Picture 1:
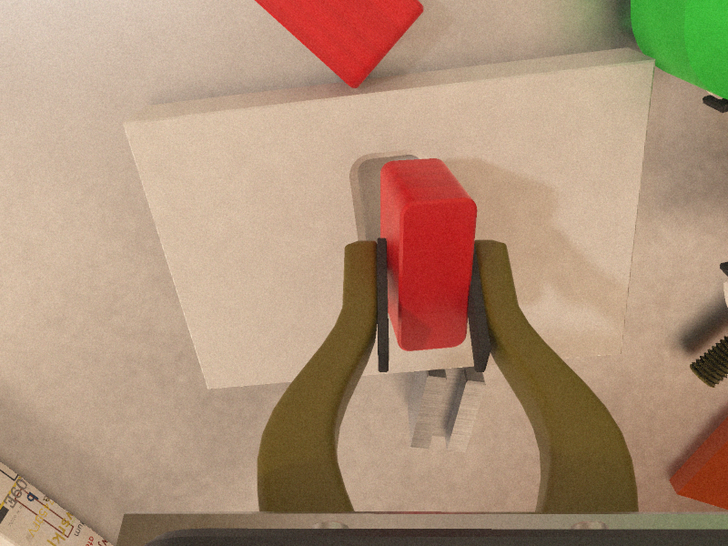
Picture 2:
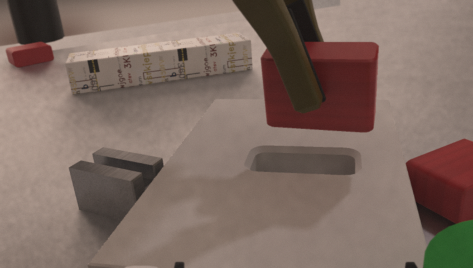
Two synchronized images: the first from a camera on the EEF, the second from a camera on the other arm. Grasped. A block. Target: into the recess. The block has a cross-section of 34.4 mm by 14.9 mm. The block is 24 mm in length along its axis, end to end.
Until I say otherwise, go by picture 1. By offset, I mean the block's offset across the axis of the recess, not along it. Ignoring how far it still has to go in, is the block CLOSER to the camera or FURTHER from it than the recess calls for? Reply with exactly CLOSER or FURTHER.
CLOSER

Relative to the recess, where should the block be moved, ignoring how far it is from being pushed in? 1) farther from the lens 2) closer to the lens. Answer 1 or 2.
1
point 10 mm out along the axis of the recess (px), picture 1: (397, 242)

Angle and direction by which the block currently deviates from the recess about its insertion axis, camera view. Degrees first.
6° clockwise
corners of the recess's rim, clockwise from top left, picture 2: (256, 147), (355, 150), (356, 172), (247, 168)
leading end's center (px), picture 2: (320, 119)
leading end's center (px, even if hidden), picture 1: (411, 229)
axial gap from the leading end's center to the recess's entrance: 17 mm
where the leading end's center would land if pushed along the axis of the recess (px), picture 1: (407, 201)
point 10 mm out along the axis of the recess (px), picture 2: (302, 133)
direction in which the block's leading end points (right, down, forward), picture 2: [0.12, 0.85, 0.52]

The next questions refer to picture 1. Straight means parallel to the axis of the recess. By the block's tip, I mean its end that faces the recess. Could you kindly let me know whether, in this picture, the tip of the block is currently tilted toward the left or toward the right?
The tip is tilted toward the left.

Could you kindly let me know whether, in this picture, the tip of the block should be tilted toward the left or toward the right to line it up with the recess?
The tip should be tilted toward the right.
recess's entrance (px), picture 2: (302, 159)
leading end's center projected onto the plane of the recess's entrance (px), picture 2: (320, 164)
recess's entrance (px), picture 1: (396, 225)

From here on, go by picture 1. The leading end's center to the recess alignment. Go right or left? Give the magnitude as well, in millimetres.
left, 4 mm

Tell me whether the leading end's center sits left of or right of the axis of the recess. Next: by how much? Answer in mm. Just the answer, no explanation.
right, 4 mm
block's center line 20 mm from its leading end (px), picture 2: (319, 63)
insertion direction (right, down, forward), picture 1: [0.01, -0.49, 0.87]
